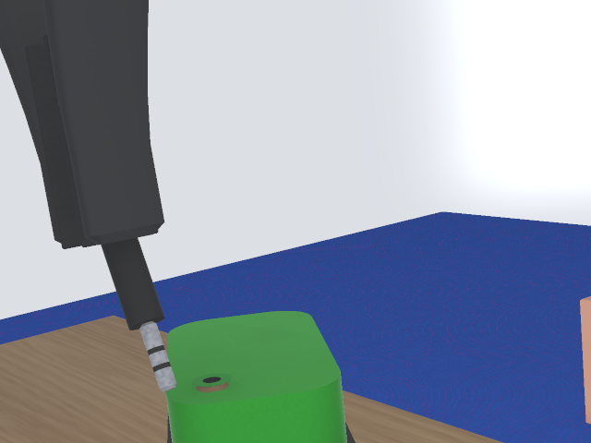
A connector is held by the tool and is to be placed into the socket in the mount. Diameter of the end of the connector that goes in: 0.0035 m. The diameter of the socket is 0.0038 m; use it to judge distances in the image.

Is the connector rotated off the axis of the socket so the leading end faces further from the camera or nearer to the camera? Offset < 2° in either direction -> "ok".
Nearer
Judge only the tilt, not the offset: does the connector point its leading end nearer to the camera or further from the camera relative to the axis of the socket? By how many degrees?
Nearer, 24°
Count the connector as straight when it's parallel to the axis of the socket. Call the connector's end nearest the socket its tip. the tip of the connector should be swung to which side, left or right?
left
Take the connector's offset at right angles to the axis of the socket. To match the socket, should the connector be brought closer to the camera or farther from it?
Farther
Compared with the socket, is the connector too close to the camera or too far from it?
Too close
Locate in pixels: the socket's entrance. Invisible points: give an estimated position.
(211, 380)
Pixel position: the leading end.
(169, 389)
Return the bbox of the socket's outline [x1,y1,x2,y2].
[202, 376, 221, 383]
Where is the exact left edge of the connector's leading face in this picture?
(163, 391)
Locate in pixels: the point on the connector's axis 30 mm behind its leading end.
(122, 250)
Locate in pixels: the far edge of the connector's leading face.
(170, 390)
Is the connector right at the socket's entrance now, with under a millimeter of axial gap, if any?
Yes
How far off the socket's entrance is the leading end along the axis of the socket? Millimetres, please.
0.6 mm
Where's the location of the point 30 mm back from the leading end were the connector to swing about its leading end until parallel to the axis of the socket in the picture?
(150, 241)
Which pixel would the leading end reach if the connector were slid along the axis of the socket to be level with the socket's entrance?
(169, 392)
